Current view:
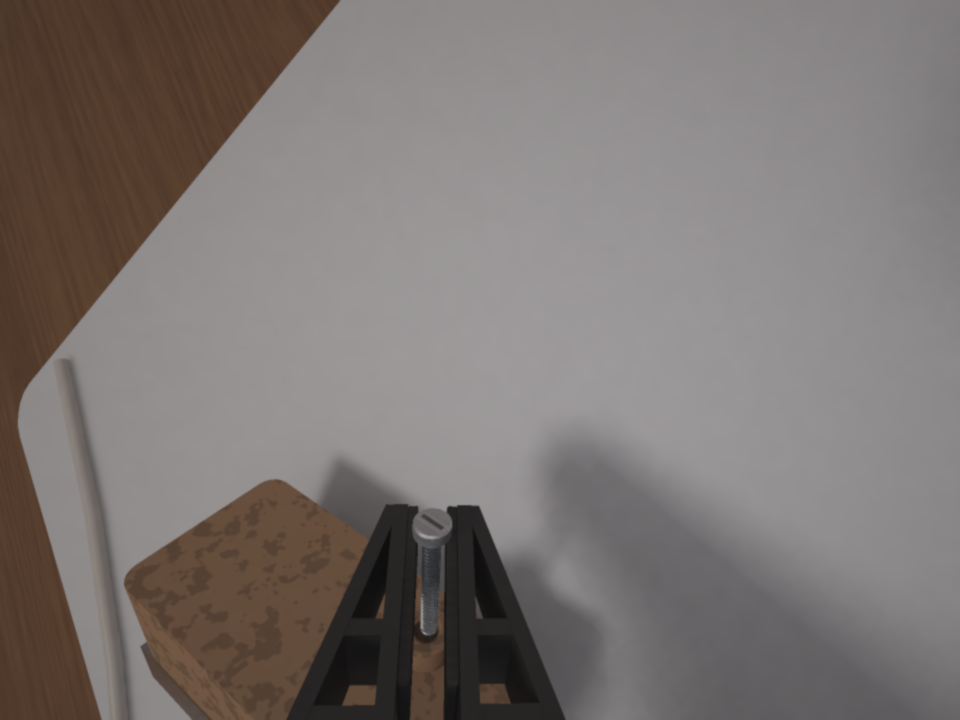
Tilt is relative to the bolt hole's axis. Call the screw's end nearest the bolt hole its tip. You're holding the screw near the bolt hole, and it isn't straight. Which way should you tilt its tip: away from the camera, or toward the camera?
toward
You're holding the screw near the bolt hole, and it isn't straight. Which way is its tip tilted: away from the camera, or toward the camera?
away
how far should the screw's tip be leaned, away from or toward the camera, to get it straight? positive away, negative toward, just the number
-2°
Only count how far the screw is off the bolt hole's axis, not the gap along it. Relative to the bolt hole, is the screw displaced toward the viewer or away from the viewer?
Toward the viewer
